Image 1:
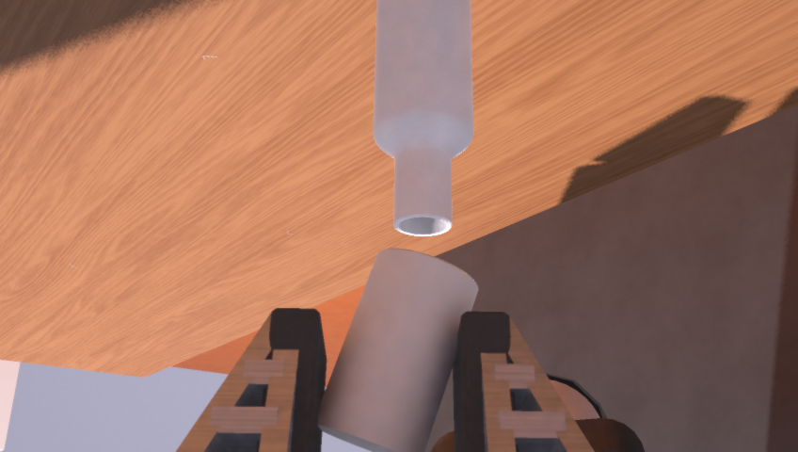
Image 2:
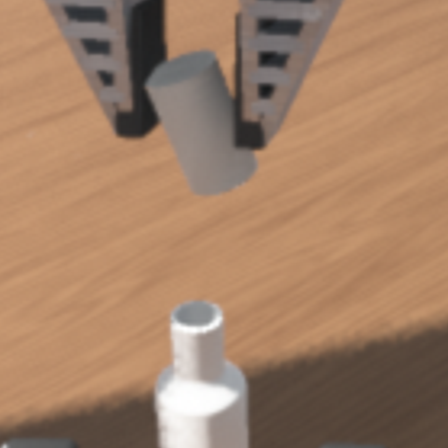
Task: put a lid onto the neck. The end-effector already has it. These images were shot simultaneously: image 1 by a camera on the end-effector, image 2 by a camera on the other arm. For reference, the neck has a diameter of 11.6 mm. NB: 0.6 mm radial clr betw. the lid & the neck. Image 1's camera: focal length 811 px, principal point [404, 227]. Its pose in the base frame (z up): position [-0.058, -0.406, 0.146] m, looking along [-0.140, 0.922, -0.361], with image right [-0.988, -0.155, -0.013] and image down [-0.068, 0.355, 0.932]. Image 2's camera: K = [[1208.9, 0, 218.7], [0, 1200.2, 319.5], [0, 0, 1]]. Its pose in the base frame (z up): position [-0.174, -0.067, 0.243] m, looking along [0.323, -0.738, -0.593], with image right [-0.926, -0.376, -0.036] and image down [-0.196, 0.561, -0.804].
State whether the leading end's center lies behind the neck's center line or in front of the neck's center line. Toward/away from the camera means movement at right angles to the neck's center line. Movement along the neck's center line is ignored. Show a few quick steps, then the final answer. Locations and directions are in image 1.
Image 1: leading end at [427, 271], neck at [422, 226]
Image 2: leading end at [224, 177], neck at [196, 315]
Let g be the gap along the axis, d the offset away from image 1's camera, and s the offset to the right in image 1
s ≈ 0.9 mm
In image 1 it looks 7.0 mm out along the axis: 0.93 g + 0.36 d = 7.0
In image 2 it looks 31.2 mm out along the axis: 0.81 g - 0.57 d - 0.15 s = 31.2
Solving: g = 18.6 mm, d = -28.6 mm
Final answer: In front
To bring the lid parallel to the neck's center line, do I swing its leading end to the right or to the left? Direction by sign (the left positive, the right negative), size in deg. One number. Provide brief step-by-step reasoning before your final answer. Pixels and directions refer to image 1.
Leading end at [427, 271]
20 mm back along its center line: [384, 393]
If it were straight, that would be at [427, 401]
The difference has a component of 43.4 px to the left
At about 6.81 px/mm, that's 43.4 / 6.81 = 6.4 mm
Its rear end leans asin(6.4 / 20) = 19° that way, so its leading end points to the right
Final answer: 19
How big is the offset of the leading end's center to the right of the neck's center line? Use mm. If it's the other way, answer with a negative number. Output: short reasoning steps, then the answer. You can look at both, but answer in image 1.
Leading end at [427, 271], neck at [422, 226]
Gap along the axis ≈ 18.7 mm
Pushed straight on, it lands at [428, 162]
Its miss has a component of 5.3 px to the right
Scale that way ≈ 5.56 px/mm
Offset = 5.3 / 5.56 = 1.0 mm
Final answer: 1.0
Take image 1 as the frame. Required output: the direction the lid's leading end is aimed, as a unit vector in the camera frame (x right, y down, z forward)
[0.33, -0.88, 0.33]
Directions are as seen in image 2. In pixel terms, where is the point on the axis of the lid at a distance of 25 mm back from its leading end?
[184, 79]
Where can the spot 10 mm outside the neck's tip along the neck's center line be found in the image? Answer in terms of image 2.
[194, 277]
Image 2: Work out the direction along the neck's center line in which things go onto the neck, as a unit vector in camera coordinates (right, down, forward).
[0.04, 0.80, 0.59]
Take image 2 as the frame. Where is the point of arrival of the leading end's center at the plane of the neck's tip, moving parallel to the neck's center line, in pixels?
[227, 245]
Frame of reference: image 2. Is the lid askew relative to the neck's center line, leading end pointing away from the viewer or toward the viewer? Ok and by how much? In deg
Toward, 4°
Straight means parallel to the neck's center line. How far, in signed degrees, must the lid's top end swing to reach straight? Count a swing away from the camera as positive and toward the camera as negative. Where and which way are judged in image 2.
-4°
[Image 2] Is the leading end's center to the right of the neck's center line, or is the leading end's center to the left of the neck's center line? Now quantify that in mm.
Right, 7.7 mm
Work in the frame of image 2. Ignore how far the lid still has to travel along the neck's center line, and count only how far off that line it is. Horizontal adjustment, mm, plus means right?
-7.7 mm
